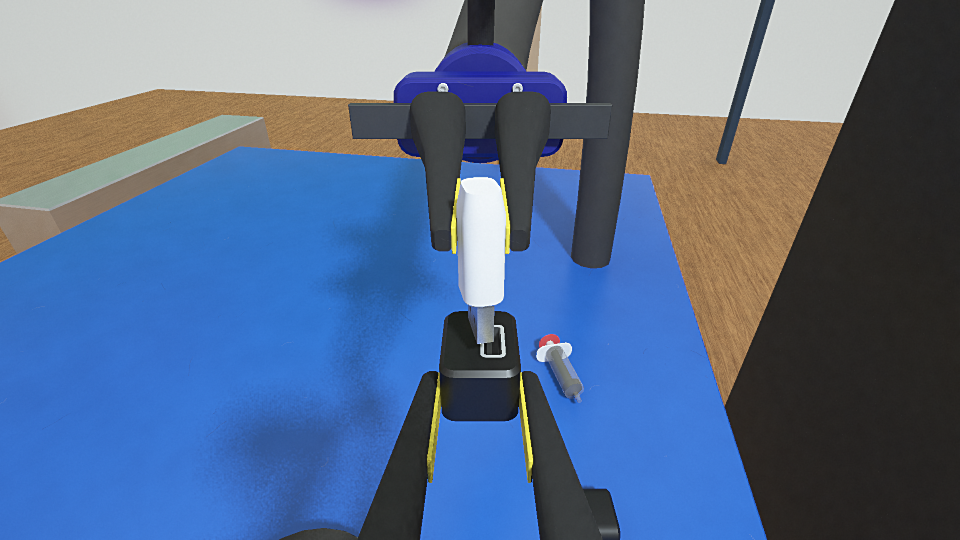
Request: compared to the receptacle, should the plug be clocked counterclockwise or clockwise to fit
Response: clockwise

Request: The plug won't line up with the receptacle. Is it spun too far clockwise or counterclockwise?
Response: It's spun 12° too far counterclockwise.

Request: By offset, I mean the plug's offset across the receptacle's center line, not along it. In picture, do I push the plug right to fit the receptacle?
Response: Yes

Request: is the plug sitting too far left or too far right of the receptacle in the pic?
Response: too far left

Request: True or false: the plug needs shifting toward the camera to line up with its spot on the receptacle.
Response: False

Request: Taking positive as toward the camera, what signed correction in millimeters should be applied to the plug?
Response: -3.0 mm

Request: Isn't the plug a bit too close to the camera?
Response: Yes

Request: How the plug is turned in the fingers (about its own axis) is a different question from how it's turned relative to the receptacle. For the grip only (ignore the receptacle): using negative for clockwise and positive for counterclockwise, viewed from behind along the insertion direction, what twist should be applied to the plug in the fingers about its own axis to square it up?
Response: -12°
